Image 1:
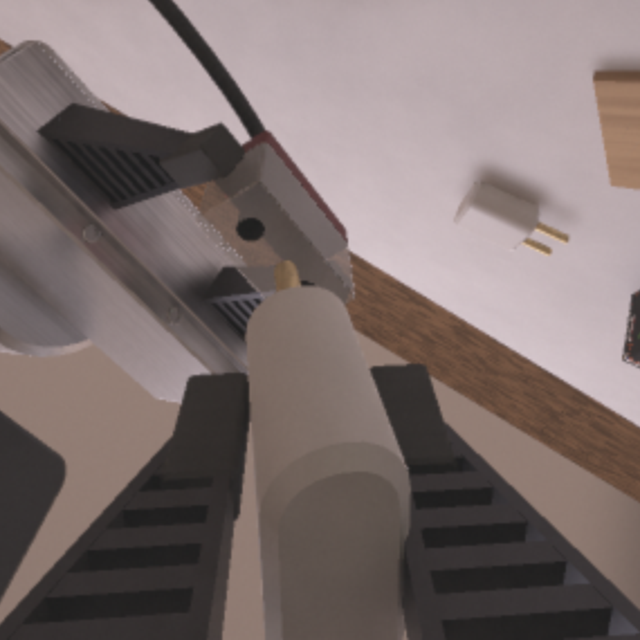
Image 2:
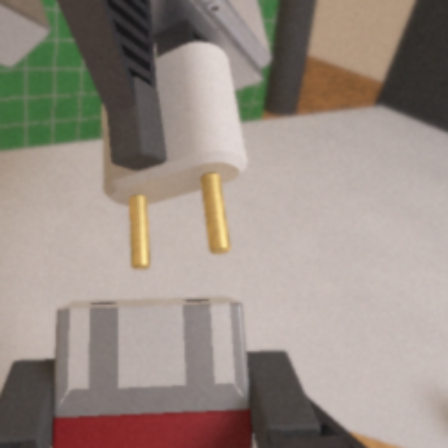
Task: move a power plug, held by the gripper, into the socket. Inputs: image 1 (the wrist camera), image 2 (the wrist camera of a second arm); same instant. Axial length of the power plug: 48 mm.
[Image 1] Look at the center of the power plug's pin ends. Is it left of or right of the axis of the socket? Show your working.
Tip at [286, 313], socket at [278, 261]
Gap along the axis ≈ 7.9 mm
Pushed straight in, it lands at [287, 285]
Its miss has a component of 10.8 px right
Scale that way ≈ 4.85 px/mm
Offset = 10.8 / 4.85 = 2.2 mm
Answer: Right

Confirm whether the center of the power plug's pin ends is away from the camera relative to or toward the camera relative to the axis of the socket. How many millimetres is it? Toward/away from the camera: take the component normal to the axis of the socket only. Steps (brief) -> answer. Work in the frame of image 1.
Image 1: tip at [286, 313], socket at [278, 261]
Image 2: tip at [178, 260], socket at [150, 301]
Let g be the gap along the axis, d the offset away from image 1's camera, and s the offset to the right in image 1
s ≈ 2.2 mm
In image 1 it looks 9.5 mm out along the axis: 0.63 g + 0.78 d - 0.01 s = 9.5
In image 2 it looks 7.7 mm out along the axis: 1.0 g - 0.05 d + 0.07 s = 7.7
Solving: g = 7.8 mm, d = 5.9 mm
Answer: Away, 5.9 mm

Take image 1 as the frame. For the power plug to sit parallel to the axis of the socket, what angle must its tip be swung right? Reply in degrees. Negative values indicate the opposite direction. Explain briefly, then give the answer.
Tip at [286, 313]
30 mm back along its center line: [312, 446]
If it were straight, that would be at [279, 473]
The difference has a component of 31.1 px right
At about 7.14 px/mm, that's 31.1 / 7.14 = 4.4 mm
Its rear end leans asin(4.4 / 30) = 8° that way, so its tip points left
Answer: 8

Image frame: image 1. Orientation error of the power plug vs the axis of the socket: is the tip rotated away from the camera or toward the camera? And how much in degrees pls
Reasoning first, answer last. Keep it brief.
If it were straight, the power plug would be seen about 44° from end-on
It's seen about 36° from end-on
Its rear end leans 44 - 36 = 8° toward the camera, so its tip points away from the camera
Answer: Away, 8°

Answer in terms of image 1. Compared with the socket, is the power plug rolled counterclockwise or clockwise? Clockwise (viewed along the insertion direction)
Clockwise

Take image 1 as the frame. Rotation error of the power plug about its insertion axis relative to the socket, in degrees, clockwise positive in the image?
+34
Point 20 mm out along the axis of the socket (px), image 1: [272, 339]
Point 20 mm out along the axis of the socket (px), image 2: [148, 204]
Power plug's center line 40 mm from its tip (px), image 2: [164, 100]
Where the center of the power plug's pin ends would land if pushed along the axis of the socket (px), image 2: [180, 301]
